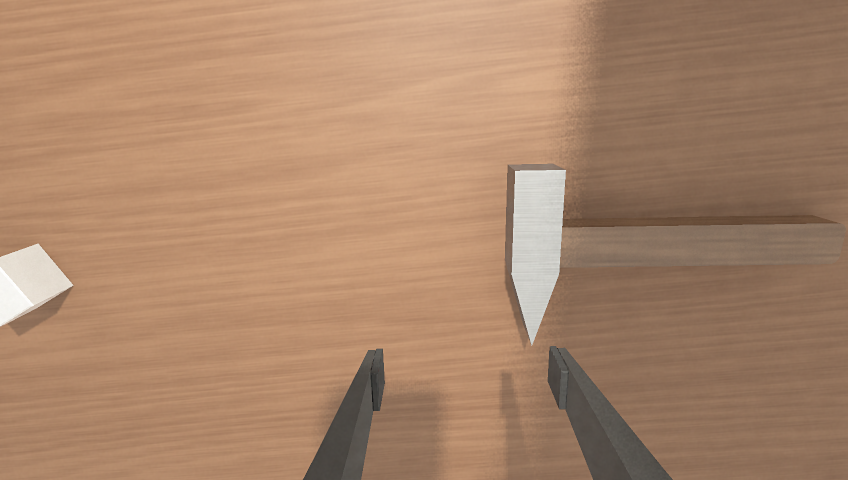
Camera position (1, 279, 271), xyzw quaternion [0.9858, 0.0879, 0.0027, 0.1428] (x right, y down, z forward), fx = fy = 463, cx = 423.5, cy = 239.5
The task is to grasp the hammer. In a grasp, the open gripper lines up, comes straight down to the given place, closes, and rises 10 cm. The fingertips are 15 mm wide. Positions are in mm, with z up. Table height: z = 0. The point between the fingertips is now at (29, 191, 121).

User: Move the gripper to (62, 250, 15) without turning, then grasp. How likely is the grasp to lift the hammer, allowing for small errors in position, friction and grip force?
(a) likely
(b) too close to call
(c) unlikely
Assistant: a

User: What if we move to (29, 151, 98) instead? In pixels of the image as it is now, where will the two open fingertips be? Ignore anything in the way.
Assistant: (375, 416) and (512, 415)

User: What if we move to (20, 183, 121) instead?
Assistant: (355, 380) and (517, 378)
